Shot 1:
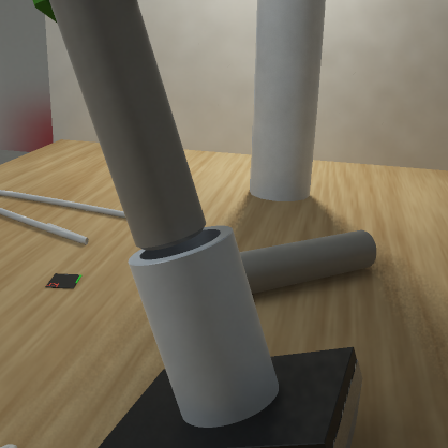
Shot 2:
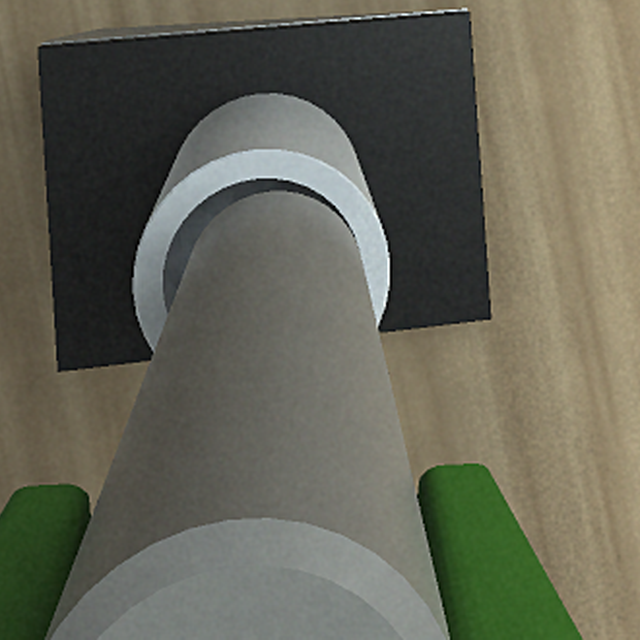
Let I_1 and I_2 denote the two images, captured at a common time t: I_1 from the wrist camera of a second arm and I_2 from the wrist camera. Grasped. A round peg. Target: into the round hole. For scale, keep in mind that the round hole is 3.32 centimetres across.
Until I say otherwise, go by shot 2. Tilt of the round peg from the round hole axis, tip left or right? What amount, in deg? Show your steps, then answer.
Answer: Tip at (275,277)
50 mm back along its center line: (268,380)
If it were straight, that would be at (275,395)
The difference has a component of 7.4 px left
At about 8.2 px/mm, that's 7.4 / 8.2 = 0.9 mm
Its tail end leans asin(0.9 / 50) = 1° that way, so its tip points right
Final answer: Right, 1 degree
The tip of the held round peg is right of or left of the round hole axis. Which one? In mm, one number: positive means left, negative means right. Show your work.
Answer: Tip at (275,277), round hole at (263,277)
Gap along the axis ≈ 3.2 mm
Pushed straight in, it lands at (275,271)
Its miss has a component of 12.1 px right
Scale that way ≈ 6.01 px/mm
Offset = 12.1 / 6.01 = 2.0 mm
Final answer: -2.0
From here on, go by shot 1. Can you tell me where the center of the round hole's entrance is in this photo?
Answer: (180,244)
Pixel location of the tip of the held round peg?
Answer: (172,237)
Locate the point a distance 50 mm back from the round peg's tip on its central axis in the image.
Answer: (130,111)
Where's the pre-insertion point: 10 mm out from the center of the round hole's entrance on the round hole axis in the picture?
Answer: (172,219)
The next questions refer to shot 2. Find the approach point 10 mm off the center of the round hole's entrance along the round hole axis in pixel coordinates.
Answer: (262,295)
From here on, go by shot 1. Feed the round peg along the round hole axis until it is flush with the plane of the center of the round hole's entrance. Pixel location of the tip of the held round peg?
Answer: (174,245)
